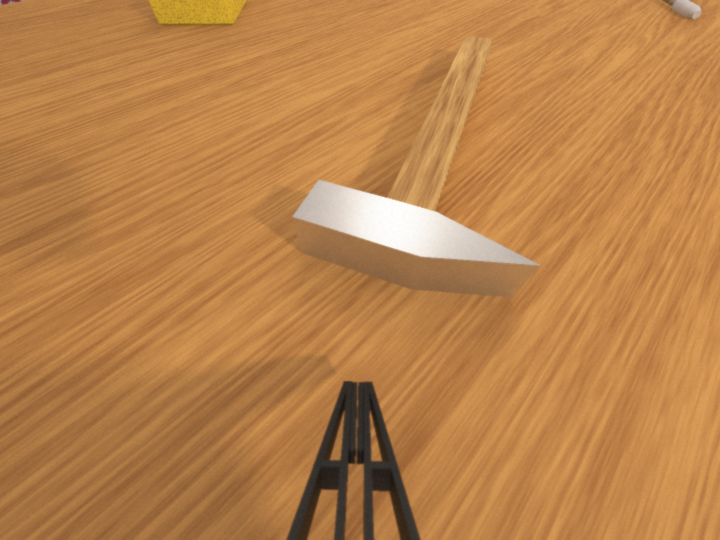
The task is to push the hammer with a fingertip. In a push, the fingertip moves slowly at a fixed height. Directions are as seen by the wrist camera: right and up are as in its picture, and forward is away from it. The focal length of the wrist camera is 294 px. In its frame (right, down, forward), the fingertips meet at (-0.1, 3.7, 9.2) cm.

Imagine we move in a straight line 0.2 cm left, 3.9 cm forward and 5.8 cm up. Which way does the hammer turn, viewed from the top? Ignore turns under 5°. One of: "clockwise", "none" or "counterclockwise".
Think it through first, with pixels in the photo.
The push goes from (357, 387) to (354, 221).
In the photo, it goes mostly up.
The center of mass is at (399, 218).
The push's line passes left of the center of mass.
Pushing up, left of the center of mass, turns it clockwise.
Answer: clockwise

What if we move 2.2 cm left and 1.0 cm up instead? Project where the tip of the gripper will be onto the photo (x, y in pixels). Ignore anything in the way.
(287, 356)
